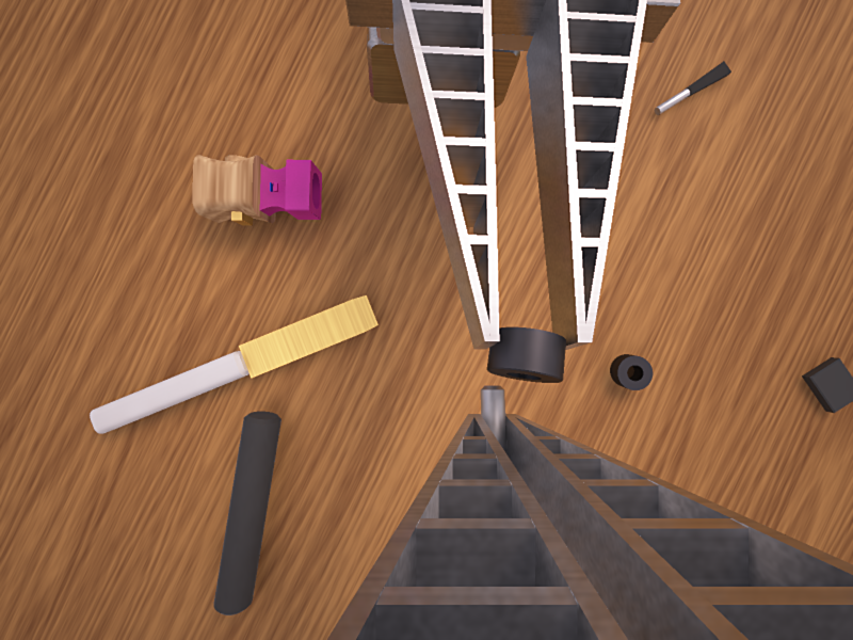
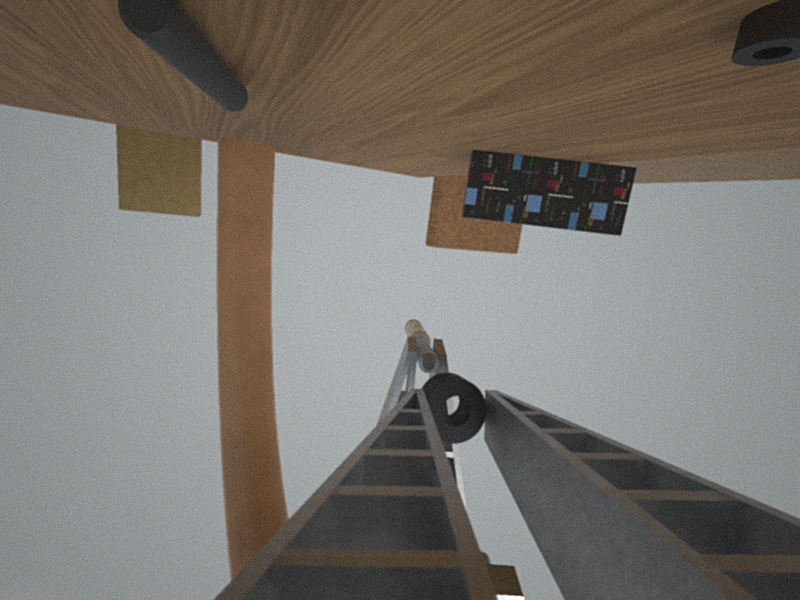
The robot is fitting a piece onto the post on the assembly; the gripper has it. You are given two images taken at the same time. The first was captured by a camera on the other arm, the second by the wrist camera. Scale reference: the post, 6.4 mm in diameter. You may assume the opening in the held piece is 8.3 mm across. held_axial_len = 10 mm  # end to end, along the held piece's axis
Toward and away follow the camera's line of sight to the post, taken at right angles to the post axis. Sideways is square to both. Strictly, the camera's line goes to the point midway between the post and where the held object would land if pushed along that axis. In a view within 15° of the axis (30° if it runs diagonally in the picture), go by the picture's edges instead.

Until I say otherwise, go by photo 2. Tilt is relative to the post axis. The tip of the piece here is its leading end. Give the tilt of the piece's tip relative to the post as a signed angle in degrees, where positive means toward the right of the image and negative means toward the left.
-10°
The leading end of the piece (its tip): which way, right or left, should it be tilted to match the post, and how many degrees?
Right, 10°
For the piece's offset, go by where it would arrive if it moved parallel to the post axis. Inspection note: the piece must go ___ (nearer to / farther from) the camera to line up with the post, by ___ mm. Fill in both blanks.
Nearer to, 12 mm
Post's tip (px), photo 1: [492, 385]
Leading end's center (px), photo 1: [523, 376]
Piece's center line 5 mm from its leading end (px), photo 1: [526, 355]
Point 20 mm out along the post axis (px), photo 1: [489, 312]
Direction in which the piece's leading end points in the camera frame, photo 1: [-0.17, 0.95, -0.26]
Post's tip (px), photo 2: [428, 363]
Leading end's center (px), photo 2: [445, 401]
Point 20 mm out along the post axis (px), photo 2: [435, 379]
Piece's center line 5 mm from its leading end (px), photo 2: [451, 406]
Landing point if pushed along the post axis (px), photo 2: [445, 399]
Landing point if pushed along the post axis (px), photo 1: [524, 384]
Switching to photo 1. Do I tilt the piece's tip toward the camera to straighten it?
No.
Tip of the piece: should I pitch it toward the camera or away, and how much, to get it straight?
Away, 4°
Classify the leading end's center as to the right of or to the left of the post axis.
Right
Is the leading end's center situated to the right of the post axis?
Yes
